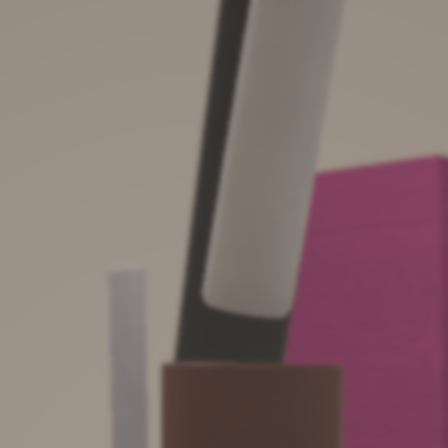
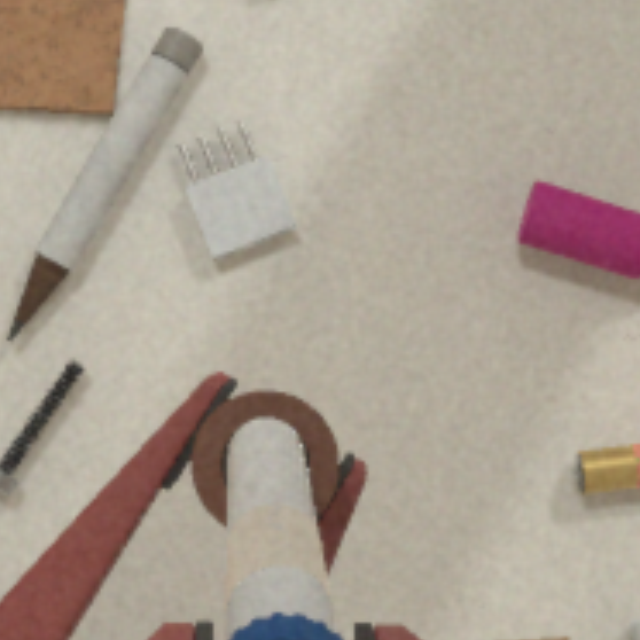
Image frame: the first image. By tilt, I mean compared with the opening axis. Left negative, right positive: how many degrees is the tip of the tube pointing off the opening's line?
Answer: -9°
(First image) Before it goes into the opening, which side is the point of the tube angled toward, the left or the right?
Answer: It's angled toward the left.
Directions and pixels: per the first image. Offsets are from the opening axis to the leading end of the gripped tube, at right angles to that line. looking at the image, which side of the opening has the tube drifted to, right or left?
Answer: left
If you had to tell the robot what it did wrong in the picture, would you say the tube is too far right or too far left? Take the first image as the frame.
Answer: I'd say it's too far left.
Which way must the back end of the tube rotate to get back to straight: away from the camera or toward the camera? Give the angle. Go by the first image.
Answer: Away from the camera, 11°
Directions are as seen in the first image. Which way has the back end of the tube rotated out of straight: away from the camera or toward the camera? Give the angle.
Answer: Toward the camera, 11°
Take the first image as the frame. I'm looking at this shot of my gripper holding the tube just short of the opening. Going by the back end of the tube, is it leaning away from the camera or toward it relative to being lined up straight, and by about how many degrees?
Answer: Toward the camera, 11°
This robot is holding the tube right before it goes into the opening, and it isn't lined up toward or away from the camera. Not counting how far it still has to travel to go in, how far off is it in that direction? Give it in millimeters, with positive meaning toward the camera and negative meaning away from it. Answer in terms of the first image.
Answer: -1 mm
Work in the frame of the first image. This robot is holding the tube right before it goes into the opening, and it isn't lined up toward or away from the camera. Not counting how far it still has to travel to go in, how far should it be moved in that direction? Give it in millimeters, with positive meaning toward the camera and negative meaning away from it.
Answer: +1 mm
